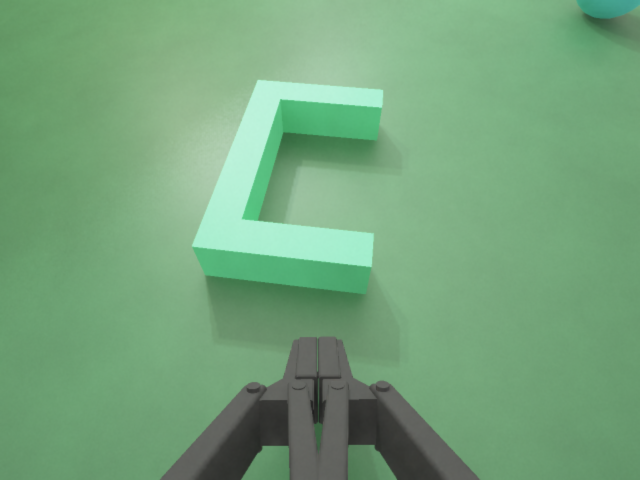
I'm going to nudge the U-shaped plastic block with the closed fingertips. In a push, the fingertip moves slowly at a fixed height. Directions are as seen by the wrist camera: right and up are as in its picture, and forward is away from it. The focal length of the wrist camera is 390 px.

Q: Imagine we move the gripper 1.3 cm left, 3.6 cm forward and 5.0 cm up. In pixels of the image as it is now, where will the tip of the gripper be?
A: [293, 243]

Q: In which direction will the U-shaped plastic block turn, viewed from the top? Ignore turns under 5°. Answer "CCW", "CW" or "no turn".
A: no turn
